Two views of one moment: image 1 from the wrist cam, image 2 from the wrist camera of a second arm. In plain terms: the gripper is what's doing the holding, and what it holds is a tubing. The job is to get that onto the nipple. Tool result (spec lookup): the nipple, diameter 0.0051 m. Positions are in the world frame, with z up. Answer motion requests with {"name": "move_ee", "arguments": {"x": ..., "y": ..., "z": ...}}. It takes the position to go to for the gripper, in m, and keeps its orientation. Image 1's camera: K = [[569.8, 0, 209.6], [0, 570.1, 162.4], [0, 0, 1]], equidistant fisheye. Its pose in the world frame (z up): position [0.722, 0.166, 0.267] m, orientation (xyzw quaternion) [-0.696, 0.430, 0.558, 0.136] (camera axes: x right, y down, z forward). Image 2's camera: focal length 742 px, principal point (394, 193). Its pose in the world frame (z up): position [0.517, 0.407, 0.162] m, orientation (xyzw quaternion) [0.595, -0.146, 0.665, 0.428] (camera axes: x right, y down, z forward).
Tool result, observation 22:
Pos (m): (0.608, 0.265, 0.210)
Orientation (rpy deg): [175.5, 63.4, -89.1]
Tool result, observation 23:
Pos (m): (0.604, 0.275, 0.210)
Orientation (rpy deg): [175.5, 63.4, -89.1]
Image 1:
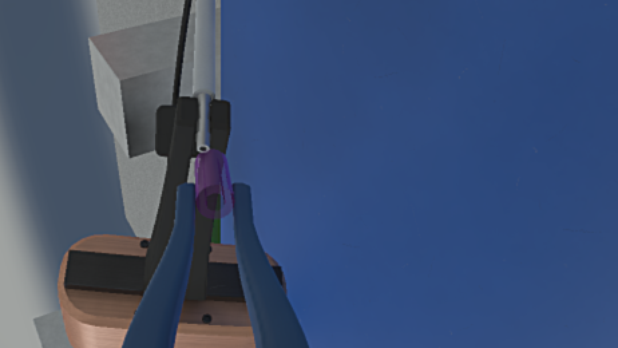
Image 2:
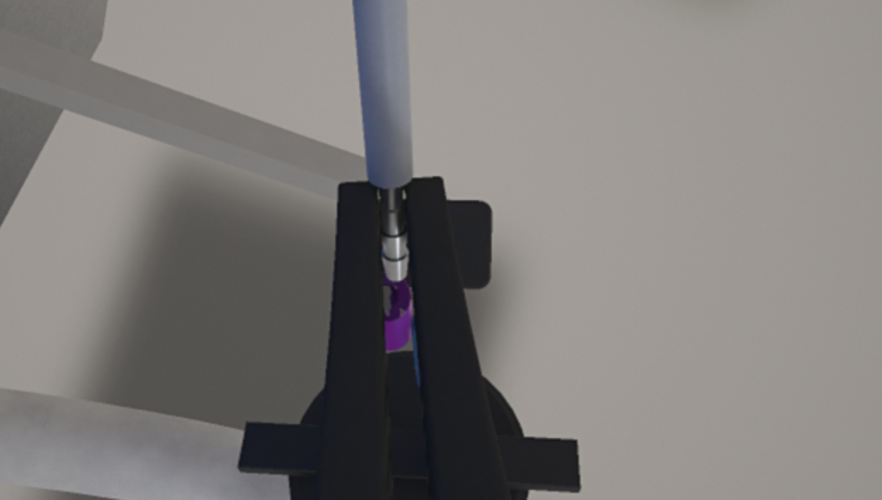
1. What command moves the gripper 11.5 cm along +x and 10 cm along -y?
{"name": "move_ee", "arguments": {"x": 0.719, "y": 0.175, "z": 0.210}}

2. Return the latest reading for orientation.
[175.5, 63.4, -89.1]

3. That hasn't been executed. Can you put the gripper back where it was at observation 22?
{"name": "move_ee", "arguments": {"x": 0.608, "y": 0.265, "z": 0.210}}

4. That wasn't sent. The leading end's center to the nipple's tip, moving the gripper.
{"name": "move_ee", "arguments": {"x": 0.605, "y": 0.282, "z": 0.209}}
